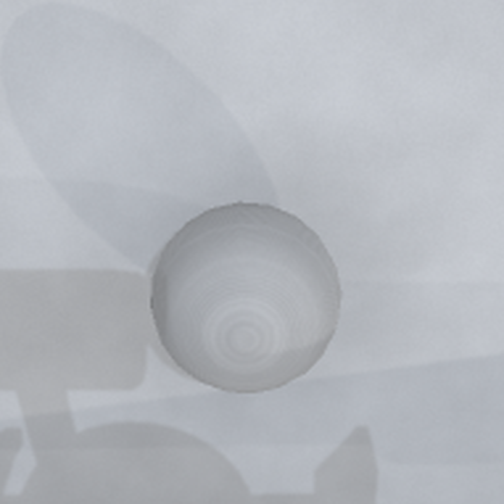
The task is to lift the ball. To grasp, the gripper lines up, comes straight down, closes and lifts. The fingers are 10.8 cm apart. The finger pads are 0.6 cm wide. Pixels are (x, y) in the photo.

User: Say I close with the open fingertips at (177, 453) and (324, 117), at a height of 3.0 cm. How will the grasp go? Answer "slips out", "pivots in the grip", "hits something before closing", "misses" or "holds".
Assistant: holds
